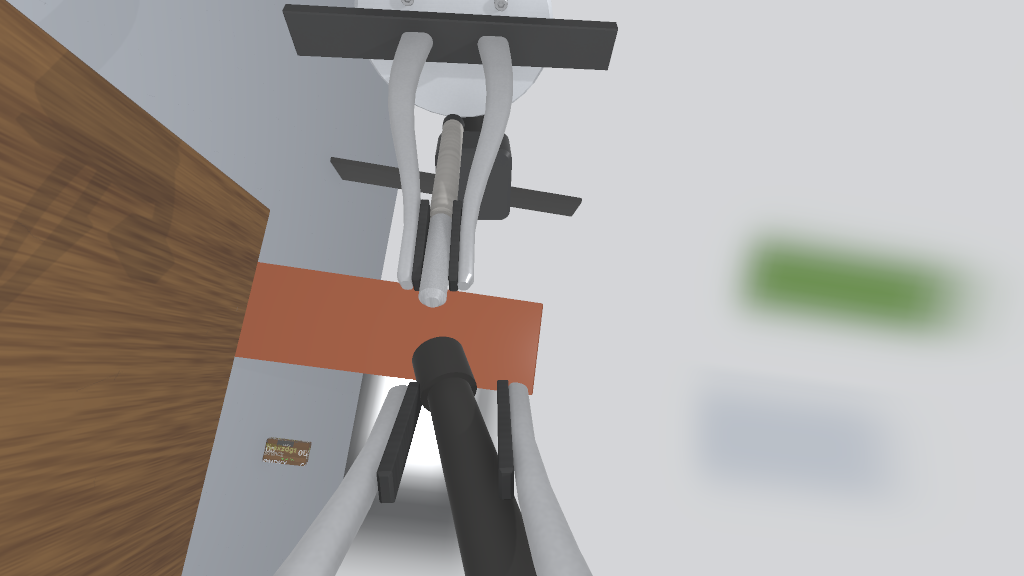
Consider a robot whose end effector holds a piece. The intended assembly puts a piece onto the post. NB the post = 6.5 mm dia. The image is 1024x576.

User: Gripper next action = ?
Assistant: Tilt the piece's tail end 15 deg to the left and 14 deg away from the viewer, pivoting on its leading end. Shift the piece 3 mm to the left and 4 mm toward the viewer. Then push it straight on.
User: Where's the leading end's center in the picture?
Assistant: (437, 356)
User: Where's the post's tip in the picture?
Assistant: (432, 302)
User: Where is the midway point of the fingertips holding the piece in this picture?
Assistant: (459, 392)
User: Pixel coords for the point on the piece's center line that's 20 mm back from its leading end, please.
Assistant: (459, 427)
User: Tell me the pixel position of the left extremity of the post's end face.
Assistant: (424, 301)
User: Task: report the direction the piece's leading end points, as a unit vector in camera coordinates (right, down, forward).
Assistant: [-0.33, -0.53, 0.78]
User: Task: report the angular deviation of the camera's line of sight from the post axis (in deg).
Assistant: 47
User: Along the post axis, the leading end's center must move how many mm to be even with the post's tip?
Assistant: 12 mm
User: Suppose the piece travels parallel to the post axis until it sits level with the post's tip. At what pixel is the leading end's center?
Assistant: (442, 314)
